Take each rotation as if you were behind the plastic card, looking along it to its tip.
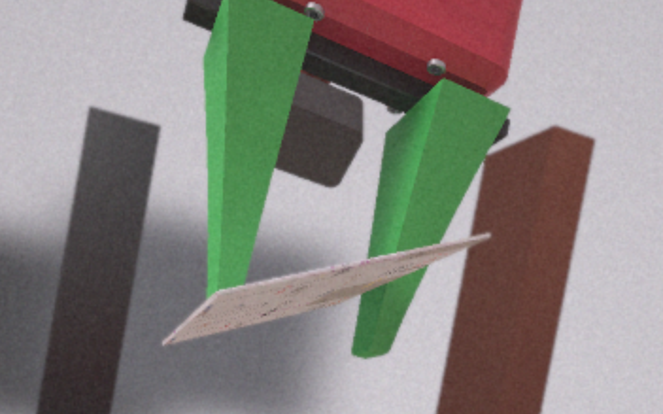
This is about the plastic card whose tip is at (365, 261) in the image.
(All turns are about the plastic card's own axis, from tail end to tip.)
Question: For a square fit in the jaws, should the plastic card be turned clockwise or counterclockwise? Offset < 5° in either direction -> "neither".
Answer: counterclockwise

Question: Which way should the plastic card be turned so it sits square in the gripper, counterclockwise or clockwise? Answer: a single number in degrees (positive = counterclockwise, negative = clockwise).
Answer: 28
